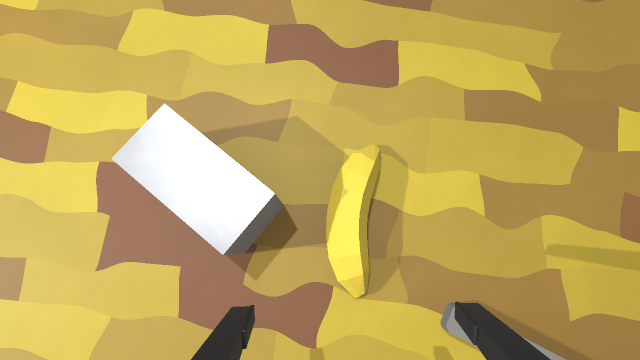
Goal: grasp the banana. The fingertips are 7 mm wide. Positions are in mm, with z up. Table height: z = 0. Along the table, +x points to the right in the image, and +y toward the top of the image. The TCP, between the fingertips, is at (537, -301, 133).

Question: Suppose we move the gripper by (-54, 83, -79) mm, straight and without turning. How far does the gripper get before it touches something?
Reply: About 117 mm

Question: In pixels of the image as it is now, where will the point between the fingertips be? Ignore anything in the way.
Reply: (254, 152)

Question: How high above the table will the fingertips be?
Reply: 55 mm

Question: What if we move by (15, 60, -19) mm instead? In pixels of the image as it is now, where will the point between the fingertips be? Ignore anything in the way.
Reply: (380, 164)

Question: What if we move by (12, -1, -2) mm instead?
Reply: (387, 312)

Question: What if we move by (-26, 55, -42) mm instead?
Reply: (293, 184)

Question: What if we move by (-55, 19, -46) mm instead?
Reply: (236, 256)

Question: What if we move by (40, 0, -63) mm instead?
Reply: (415, 290)

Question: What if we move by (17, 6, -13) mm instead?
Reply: (392, 289)

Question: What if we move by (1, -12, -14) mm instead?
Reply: (353, 336)
